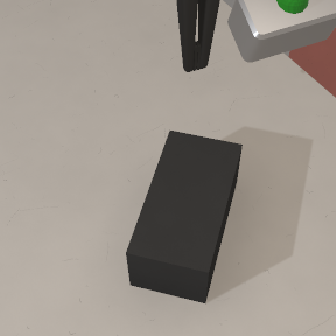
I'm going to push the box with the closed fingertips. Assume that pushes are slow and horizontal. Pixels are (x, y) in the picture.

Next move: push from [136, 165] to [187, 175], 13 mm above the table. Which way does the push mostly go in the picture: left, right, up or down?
right

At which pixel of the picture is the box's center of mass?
[187, 213]

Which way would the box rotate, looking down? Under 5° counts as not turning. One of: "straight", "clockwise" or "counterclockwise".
clockwise
